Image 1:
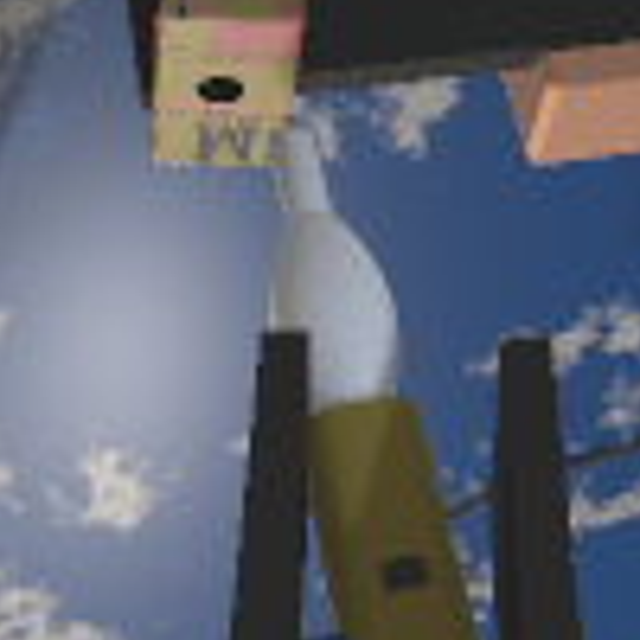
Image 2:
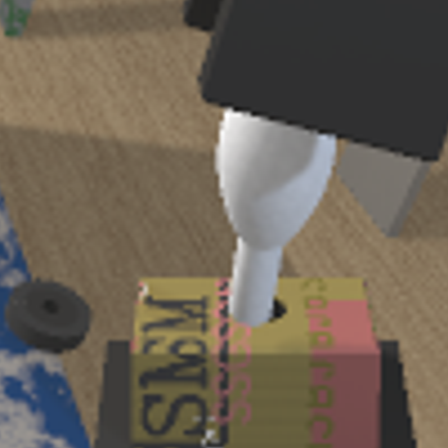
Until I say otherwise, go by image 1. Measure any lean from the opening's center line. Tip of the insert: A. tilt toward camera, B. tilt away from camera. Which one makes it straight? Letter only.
A
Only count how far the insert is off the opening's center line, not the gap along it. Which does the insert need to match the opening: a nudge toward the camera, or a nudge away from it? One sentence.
It needs a nudge toward the camera.
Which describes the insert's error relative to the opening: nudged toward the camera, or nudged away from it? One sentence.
It's nudged away from the camera.
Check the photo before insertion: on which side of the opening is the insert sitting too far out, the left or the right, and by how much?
The right, 6 mm
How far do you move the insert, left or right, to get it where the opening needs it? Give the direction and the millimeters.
6 mm left
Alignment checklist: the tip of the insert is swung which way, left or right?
left
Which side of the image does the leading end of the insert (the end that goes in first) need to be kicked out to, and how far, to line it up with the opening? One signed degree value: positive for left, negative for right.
-11°
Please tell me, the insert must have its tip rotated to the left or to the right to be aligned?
To the right.
